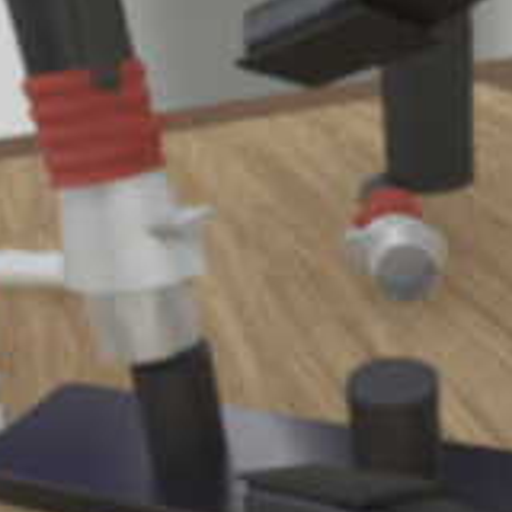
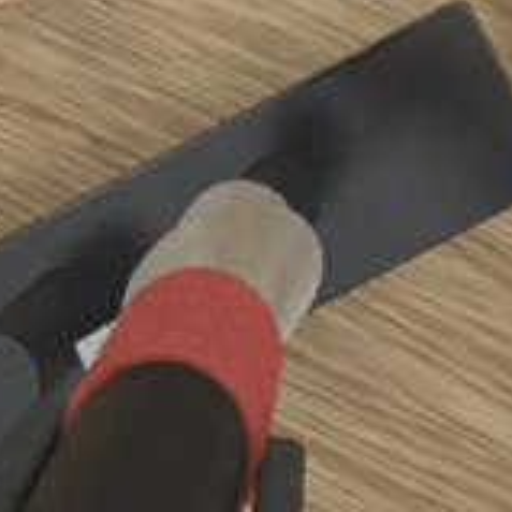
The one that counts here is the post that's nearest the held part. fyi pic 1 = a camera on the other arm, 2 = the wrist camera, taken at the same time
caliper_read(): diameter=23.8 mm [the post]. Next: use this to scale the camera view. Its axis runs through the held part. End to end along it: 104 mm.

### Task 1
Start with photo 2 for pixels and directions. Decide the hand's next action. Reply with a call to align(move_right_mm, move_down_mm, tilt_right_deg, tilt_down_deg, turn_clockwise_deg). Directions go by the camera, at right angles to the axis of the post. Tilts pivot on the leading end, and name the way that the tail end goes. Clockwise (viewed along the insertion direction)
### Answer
align(-0.6, 4.1, -7, -1, 0)
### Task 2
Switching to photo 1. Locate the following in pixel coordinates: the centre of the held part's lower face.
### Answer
(151, 342)
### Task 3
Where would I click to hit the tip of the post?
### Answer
(168, 350)
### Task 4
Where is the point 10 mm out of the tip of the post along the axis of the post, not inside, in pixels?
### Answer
(161, 319)
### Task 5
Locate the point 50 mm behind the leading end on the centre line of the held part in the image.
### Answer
(106, 163)
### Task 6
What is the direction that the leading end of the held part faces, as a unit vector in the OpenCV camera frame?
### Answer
[0.15, 0.91, 0.39]
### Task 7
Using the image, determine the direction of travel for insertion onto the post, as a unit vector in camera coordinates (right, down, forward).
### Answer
[0.09, 0.87, 0.48]
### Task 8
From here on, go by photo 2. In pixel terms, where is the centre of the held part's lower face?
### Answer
(238, 245)
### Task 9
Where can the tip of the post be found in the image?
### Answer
(240, 257)
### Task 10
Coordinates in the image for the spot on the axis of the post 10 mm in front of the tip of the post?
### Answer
(228, 276)
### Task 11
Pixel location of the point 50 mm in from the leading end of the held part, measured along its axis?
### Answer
(191, 368)
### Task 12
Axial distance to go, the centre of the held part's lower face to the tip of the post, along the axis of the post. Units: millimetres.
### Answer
4.1 mm
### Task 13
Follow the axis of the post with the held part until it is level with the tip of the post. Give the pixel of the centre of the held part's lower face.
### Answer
(243, 238)
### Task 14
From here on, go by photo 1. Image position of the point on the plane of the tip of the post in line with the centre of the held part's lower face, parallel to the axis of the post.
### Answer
(154, 355)
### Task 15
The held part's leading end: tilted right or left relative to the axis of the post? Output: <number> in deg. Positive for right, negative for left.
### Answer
2
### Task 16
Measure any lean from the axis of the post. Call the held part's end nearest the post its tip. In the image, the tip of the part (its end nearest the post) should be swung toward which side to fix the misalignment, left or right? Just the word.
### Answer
left
